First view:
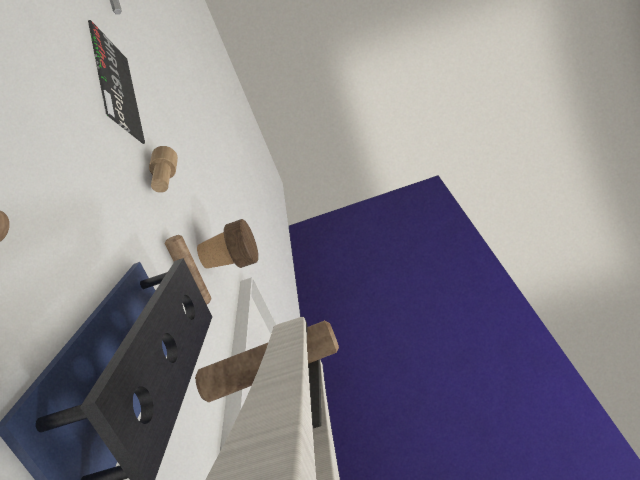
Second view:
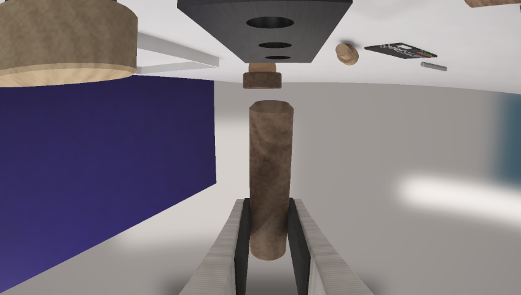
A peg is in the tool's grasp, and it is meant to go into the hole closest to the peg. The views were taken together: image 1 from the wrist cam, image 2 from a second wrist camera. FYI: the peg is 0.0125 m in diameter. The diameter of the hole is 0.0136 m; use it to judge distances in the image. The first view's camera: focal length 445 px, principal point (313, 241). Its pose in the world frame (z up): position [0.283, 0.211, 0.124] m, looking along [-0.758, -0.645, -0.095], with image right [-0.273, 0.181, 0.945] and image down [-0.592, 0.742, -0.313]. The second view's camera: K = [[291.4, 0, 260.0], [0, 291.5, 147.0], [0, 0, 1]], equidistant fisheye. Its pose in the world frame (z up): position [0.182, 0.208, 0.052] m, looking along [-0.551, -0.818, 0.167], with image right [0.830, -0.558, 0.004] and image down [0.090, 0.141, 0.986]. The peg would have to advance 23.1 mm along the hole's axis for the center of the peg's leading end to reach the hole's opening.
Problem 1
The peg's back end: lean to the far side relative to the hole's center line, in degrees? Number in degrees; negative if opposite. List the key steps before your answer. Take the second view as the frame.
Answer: If it were straight, the peg would be seen about 91° from end-on
It's seen about 101° from end-on
Its back end leans 101 - 91 = 10° to the far side, so its leading end points to the near side
=> +10
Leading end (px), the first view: (200, 387)
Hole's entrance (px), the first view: (143, 404)
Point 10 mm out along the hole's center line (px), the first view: (168, 397)
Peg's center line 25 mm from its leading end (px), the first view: (264, 361)
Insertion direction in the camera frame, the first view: [-0.94, 0.31, 0.09]
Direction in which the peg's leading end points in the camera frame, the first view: [-0.94, 0.35, -0.08]
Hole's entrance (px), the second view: (270, 22)
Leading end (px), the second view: (271, 103)
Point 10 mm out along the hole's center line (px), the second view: (270, 56)
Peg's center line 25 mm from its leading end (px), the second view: (269, 183)
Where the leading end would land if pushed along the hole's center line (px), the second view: (271, 22)
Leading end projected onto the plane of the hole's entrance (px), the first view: (142, 404)

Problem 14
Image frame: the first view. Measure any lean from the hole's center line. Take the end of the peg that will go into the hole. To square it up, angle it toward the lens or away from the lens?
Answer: Away from the lens

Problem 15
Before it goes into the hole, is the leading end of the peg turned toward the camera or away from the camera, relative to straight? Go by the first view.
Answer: toward
